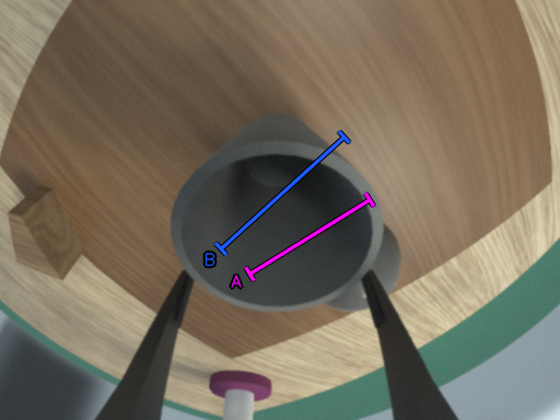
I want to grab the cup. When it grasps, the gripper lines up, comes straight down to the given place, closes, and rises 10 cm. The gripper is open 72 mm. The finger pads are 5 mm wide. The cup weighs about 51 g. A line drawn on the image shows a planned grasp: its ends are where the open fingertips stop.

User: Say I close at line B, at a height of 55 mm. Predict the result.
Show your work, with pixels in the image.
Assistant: Open fingertips: (221, 248) and (344, 137)
Way in: clear.
The fingers overlap it by 28 mm from their tips.
Width at the pads: 66 mm
Once gripped, the pads press on it about 10° from head-on.
Weight: about 51 g
Center of mass: (277, 183), 1 mm horizontally from the middle of where it's gripped
The pads can hold that.
Answer: It's held firmly, and lifts cleanly.
